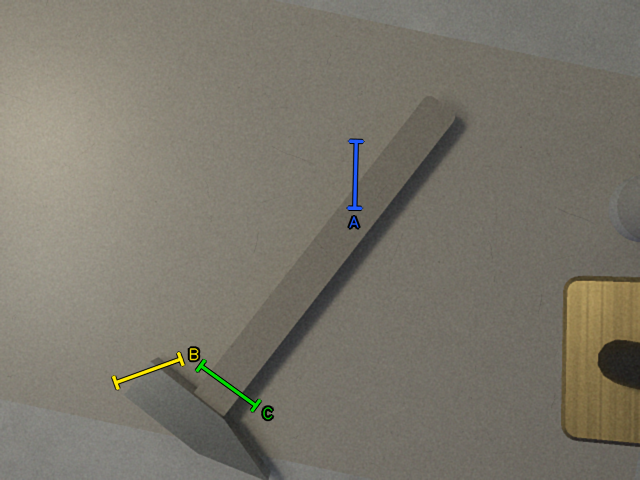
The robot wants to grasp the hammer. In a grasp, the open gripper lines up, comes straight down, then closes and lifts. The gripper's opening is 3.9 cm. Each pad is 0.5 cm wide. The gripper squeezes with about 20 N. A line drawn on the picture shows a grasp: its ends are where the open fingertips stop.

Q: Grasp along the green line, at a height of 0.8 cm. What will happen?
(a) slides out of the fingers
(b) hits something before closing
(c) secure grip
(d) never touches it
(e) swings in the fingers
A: c
